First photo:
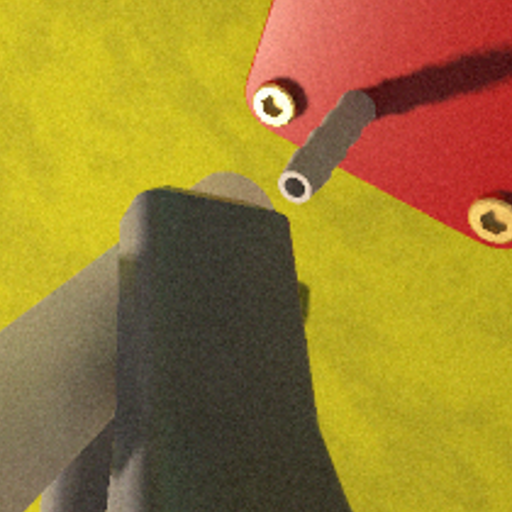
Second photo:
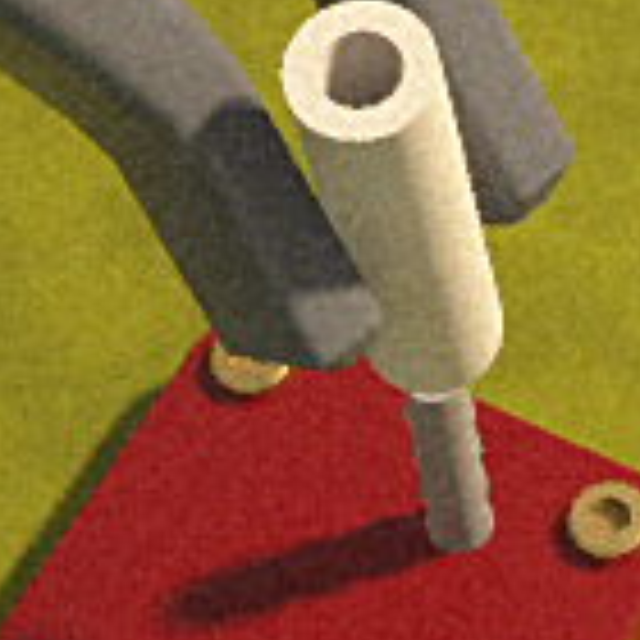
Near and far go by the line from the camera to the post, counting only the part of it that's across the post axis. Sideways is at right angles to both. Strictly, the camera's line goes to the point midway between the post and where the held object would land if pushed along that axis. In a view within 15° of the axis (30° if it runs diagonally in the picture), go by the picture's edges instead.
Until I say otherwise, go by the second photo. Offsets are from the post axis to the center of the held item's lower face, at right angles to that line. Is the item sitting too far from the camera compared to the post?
No
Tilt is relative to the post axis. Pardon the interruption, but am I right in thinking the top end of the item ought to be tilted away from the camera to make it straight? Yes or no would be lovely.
Yes
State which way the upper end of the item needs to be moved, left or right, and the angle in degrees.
Right, 2.3 degrees
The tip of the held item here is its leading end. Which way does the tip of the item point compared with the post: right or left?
Right
